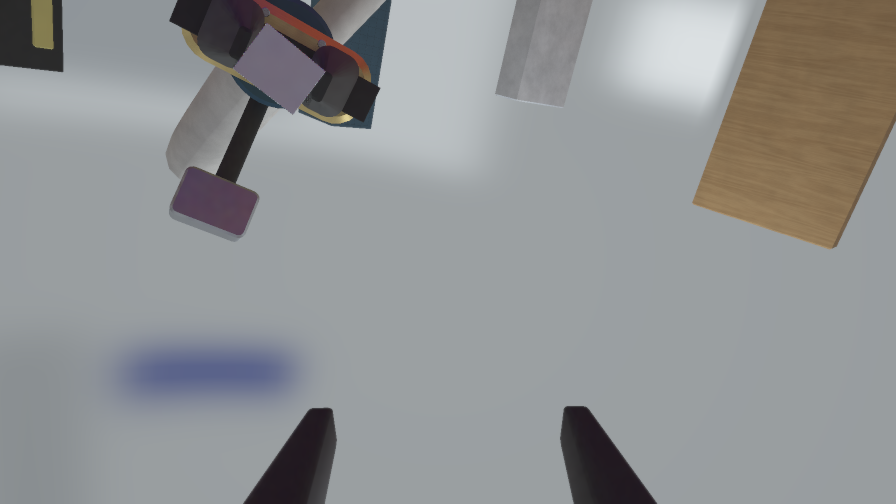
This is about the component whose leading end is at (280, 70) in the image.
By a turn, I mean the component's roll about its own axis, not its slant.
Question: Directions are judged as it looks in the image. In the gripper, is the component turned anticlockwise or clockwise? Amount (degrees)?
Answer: 12° clockwise
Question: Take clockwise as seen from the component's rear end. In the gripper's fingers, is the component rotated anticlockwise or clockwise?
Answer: Anticlockwise
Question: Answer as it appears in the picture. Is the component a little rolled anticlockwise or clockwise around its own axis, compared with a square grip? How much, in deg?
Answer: 12° clockwise
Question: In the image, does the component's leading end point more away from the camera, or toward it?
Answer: Toward
